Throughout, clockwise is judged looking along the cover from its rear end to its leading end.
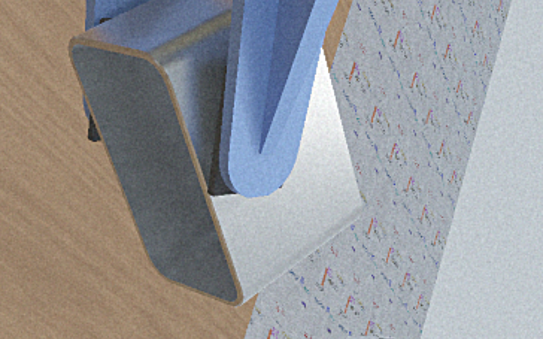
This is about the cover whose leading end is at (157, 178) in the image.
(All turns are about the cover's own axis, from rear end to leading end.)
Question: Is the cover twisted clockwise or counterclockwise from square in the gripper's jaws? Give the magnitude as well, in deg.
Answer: Clockwise, 8°
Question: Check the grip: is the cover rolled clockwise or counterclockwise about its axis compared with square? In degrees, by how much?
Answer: Clockwise, 8°
